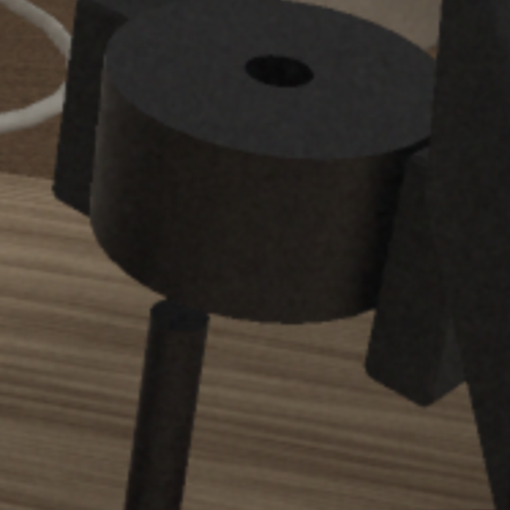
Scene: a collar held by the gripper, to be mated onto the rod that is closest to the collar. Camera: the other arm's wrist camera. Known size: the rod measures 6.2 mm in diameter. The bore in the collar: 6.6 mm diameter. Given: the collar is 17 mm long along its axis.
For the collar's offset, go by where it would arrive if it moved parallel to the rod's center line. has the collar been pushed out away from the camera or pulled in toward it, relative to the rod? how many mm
pulled in toward the camera, 5 mm
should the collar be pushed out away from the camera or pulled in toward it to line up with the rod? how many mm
pushed out away from the camera, 5 mm
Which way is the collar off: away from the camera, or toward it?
toward
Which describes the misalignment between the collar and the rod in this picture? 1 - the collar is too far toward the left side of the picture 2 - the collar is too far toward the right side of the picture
2
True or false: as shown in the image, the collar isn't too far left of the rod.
True
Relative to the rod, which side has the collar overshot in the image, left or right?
Right
